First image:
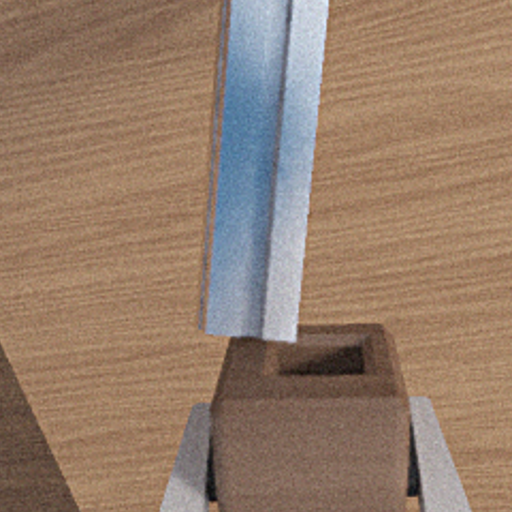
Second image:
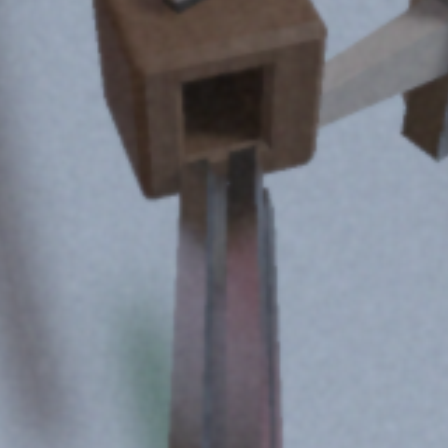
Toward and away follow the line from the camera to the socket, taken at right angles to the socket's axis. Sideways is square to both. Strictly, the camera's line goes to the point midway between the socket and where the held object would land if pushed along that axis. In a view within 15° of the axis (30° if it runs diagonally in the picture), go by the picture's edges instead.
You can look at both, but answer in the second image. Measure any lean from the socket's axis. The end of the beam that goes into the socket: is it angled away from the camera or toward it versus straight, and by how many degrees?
Away from the camera, 13°
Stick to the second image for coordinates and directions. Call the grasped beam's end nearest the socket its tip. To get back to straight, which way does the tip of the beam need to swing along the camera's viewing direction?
Toward the camera
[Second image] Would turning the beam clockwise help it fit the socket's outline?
Yes.
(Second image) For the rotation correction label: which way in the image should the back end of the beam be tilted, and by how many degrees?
Right, 14°
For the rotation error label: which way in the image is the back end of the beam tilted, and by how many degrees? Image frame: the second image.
Left, 14°
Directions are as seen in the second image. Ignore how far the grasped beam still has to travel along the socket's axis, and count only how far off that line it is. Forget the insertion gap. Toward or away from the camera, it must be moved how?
Toward the camera
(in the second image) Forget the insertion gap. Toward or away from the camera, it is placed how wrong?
Too far away from the camera
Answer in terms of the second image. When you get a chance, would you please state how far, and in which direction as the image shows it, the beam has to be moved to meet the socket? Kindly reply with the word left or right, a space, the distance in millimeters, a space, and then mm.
right 5 mm
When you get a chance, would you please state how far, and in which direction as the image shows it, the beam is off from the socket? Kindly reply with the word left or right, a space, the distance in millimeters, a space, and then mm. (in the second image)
left 5 mm
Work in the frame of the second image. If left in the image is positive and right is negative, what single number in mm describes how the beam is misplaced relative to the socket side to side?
+5 mm
